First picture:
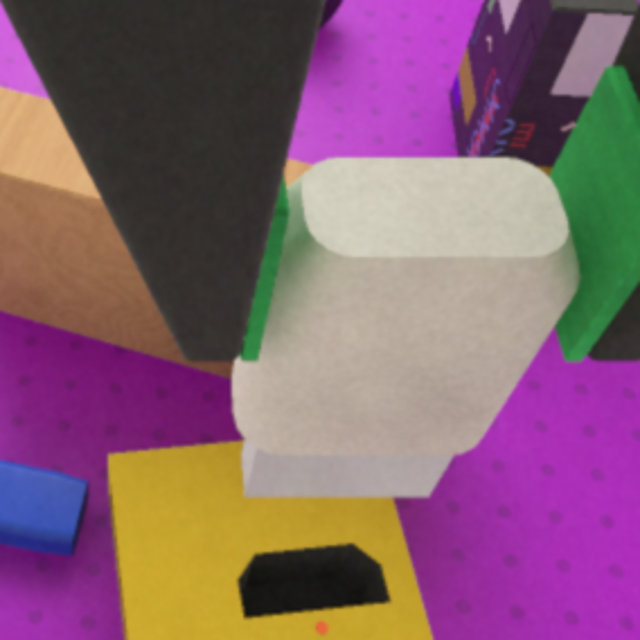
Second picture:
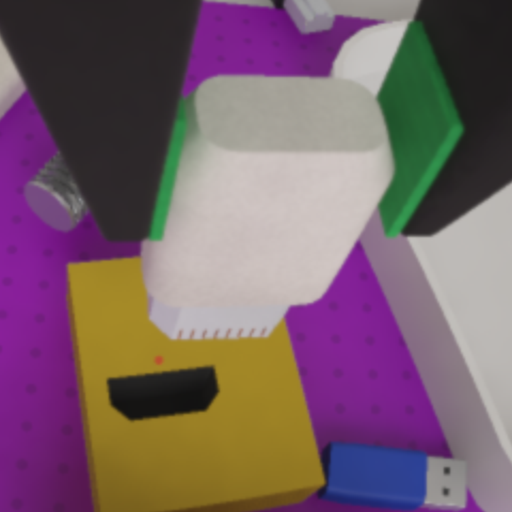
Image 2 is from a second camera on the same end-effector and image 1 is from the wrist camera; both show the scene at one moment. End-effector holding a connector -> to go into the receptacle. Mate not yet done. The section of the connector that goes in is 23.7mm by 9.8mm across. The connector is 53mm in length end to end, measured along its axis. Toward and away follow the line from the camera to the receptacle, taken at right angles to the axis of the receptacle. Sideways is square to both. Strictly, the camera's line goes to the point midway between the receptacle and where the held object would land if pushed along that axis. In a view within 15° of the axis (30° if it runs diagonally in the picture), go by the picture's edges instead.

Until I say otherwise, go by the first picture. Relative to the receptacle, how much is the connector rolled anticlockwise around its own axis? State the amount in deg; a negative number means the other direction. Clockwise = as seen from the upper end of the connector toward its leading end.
-6
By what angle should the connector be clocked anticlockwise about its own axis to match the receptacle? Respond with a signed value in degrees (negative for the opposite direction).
+6
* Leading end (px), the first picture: [331, 462]
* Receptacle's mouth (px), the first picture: [310, 578]
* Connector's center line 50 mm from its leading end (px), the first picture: [424, 225]
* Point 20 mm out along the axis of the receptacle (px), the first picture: [331, 533]
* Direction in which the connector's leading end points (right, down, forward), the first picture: [0.00, 0.59, 0.81]
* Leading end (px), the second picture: [216, 312]
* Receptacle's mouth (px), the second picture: [164, 393]
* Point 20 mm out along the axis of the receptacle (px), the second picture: [177, 359]
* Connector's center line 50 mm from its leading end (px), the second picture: [287, 128]
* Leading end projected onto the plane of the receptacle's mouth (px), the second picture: [181, 397]
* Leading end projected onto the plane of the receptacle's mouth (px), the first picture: [288, 573]
